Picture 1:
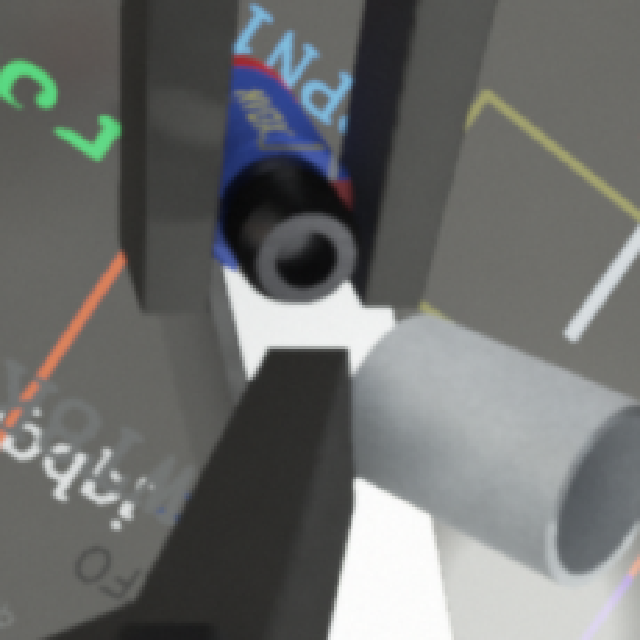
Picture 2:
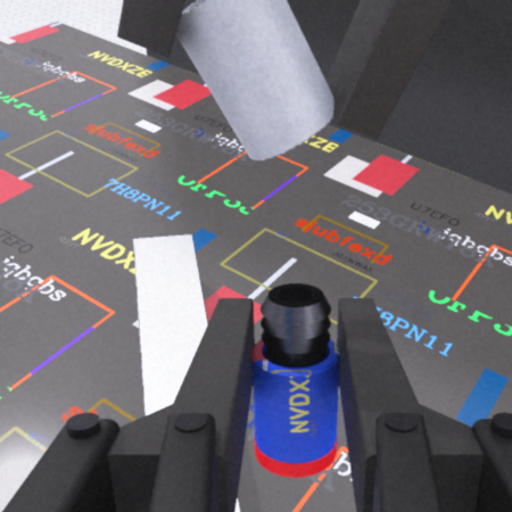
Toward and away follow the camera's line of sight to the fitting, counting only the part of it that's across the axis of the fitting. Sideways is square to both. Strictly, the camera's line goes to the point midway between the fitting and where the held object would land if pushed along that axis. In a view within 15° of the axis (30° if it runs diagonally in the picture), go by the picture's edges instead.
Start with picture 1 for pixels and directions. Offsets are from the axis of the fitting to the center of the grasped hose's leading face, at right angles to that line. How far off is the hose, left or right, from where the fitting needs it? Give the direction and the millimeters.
0.9 mm right

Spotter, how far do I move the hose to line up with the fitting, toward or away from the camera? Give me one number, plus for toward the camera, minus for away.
-0.6 mm

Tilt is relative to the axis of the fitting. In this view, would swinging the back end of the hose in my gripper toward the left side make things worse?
No

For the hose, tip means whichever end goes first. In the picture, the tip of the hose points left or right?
left
